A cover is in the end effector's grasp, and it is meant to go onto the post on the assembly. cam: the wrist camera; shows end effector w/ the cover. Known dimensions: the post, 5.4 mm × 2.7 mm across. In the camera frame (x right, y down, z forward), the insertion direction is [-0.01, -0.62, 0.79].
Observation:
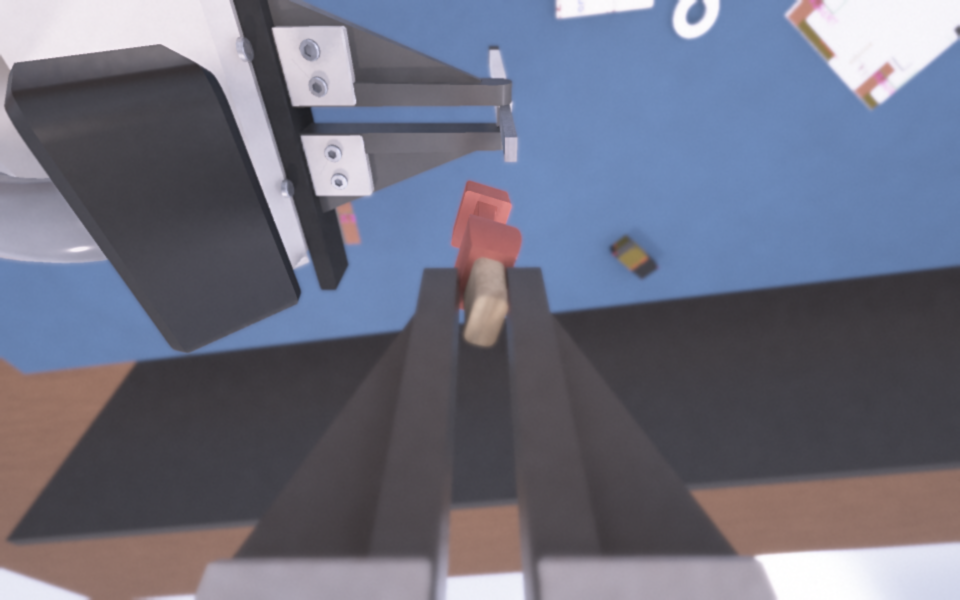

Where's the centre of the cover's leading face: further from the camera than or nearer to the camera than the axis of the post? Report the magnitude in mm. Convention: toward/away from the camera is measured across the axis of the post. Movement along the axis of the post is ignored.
Further, 13 mm

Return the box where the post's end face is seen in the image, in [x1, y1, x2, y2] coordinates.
[504, 137, 517, 162]

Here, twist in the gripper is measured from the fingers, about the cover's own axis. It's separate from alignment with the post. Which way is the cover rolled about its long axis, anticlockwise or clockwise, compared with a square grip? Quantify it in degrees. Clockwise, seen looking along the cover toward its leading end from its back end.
Clockwise, 18°

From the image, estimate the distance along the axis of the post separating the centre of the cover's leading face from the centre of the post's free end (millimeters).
1 mm

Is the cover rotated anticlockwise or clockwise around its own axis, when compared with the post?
Clockwise

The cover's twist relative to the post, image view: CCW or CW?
CW

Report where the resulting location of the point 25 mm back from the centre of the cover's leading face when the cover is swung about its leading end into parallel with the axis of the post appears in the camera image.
(480, 271)

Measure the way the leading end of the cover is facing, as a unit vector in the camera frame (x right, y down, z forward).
[-0.01, -0.46, 0.89]

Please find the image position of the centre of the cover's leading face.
(480, 211)

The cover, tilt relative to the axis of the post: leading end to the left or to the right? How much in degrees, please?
Left, 2°

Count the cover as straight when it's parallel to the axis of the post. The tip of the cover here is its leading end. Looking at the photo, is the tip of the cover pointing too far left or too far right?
It's pointing too far left.

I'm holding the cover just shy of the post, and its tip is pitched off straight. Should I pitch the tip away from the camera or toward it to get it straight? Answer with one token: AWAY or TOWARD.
TOWARD

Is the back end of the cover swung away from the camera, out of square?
No

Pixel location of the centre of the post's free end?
(511, 150)

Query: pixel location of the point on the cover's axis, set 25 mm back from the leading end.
(481, 249)

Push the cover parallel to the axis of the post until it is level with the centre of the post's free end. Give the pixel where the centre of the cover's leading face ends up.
(479, 208)
